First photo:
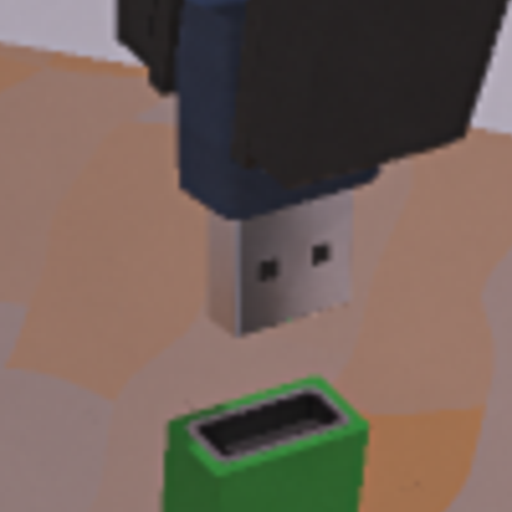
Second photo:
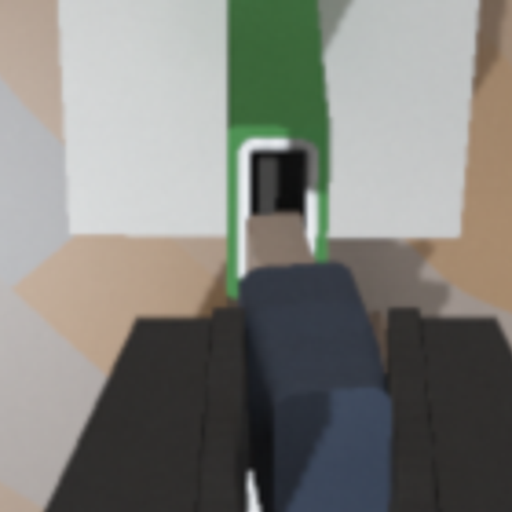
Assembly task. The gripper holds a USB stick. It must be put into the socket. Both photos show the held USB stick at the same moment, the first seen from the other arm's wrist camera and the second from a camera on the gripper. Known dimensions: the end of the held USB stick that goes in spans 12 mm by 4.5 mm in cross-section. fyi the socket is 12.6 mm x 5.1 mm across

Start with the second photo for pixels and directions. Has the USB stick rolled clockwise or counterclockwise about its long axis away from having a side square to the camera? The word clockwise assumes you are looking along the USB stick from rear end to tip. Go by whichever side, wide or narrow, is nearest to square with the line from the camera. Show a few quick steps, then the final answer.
Across its tip, its midline runs from (245, 282) to (300, 278)
Square to the camera, that would run from (246, 288) to (299, 272)
So it's rolled about 14° clockwise
Answer: Clockwise

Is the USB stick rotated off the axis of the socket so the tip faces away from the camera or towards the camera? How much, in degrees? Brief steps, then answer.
If it were straight, the USB stick would be seen about 29° from end-on
It's seen about 29° from end-on
Its rear end leans 29 - 29 = 0°
Answer: 0°

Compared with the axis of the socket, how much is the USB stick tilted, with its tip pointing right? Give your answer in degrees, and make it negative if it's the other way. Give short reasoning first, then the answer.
Tip at (273, 280)
20 mm back along its center line: (311, 410)
If it were straight, that would be at (278, 414)
The difference has a component of 33.3 px right
At about 13.83 px/mm, that's 33.3 / 13.83 = 2.4 mm
Its rear end leans asin(2.4 / 20) = 7° that way, so its tip points left
Answer: -7

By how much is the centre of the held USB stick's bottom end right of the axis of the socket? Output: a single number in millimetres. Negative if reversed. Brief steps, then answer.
Tip at (273, 280), socket at (277, 214)
Gap along the axis ≈ 12.6 mm
Pushed straight in, it lands at (270, 210)
Its miss has a component of 6.9 px left
Scale that way ≈ 11.58 px/mm
Offset = 6.9 / 11.58 = 0.6 mm
Answer: -0.6
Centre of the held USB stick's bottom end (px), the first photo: (280, 311)
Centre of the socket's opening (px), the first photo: (269, 423)
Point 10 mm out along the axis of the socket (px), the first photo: (278, 330)
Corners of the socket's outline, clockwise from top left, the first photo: (193, 427), (312, 390), (344, 420), (223, 459)
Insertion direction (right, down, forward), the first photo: [-0.07, 0.75, 0.65]
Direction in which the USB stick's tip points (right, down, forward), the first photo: [0.00, 0.81, 0.58]
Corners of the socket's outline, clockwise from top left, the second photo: (248, 147), (309, 147), (305, 279), (247, 278)
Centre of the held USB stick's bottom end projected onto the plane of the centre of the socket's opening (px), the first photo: (268, 428)
